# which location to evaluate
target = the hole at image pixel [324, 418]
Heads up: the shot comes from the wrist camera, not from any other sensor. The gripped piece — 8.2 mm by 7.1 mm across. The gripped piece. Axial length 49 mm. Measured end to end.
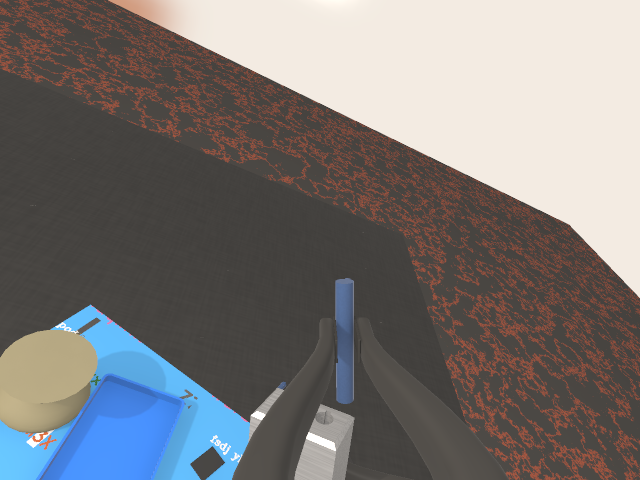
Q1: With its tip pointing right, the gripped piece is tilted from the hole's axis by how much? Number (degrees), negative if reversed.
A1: 8

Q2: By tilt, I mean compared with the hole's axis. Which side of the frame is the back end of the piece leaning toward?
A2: Left

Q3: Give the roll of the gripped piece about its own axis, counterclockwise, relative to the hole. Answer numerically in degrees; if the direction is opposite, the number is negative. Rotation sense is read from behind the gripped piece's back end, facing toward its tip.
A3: 3

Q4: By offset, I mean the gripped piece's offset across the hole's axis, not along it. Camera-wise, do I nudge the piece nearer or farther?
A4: nearer

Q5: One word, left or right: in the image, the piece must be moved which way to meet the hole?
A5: left

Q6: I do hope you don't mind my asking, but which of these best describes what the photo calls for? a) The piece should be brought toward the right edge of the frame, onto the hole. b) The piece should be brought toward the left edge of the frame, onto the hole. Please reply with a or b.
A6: b
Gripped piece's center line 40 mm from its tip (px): (344, 304)
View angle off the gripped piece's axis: 58°
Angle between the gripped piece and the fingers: 90°
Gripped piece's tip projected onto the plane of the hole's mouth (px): (343, 412)
